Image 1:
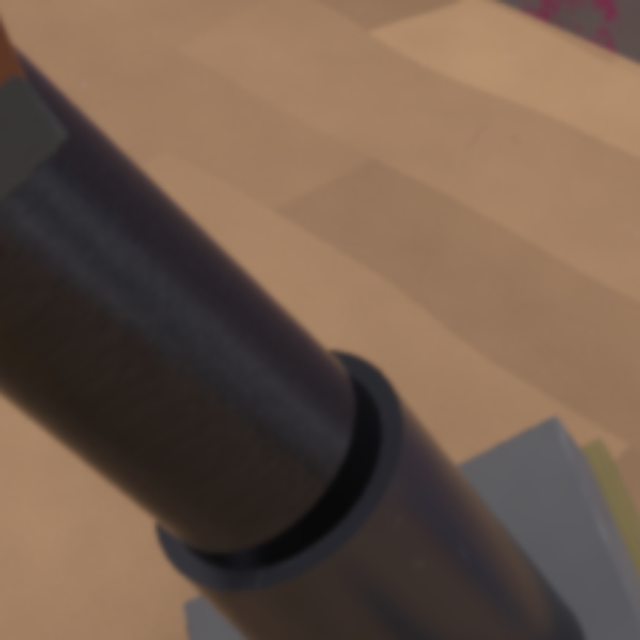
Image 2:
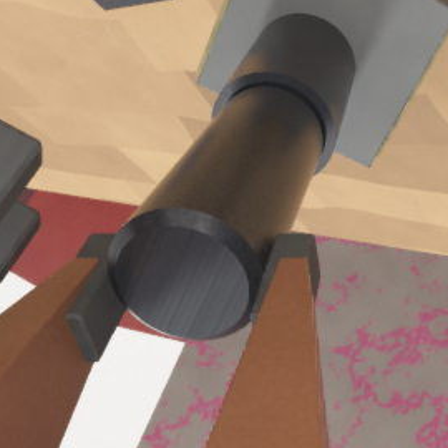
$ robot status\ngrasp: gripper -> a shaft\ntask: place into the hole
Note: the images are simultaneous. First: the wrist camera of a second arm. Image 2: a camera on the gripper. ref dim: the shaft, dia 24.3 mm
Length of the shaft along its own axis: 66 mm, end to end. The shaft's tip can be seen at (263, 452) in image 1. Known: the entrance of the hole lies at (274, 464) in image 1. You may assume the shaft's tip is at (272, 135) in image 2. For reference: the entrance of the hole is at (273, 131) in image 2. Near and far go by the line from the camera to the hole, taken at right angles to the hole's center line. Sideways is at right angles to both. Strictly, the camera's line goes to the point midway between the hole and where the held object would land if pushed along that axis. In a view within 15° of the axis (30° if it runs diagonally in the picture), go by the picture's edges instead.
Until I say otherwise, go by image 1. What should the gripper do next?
Tilt the shaft's back end 5° right, pivoting on its tip. Then guide it straight in.
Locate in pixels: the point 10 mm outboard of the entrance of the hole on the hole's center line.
(224, 408)
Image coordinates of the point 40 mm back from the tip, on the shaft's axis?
(12, 231)
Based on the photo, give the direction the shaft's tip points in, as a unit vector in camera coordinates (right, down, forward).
[0.62, 0.60, 0.52]
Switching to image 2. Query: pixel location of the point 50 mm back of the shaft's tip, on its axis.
(211, 235)
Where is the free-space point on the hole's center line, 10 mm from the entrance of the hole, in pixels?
(265, 150)
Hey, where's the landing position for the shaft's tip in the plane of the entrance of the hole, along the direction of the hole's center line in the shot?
(274, 131)
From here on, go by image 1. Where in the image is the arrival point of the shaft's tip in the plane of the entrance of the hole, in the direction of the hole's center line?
(273, 465)
